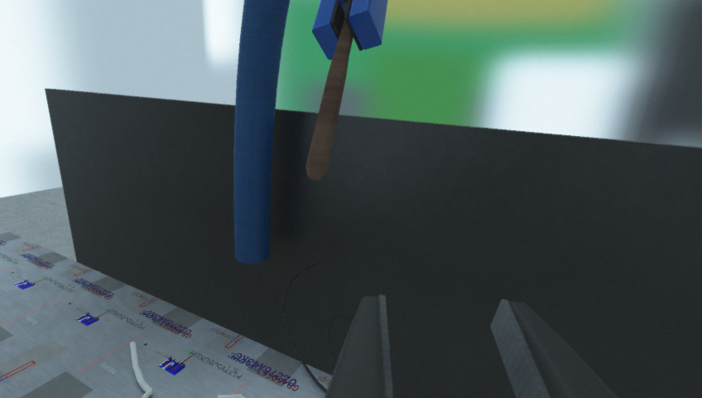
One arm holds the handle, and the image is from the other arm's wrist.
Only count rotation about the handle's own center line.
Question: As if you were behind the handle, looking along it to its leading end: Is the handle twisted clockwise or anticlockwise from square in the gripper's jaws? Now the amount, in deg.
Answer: anticlockwise, 22°
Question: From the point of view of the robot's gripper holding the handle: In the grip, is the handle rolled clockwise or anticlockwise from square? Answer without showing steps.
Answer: anticlockwise
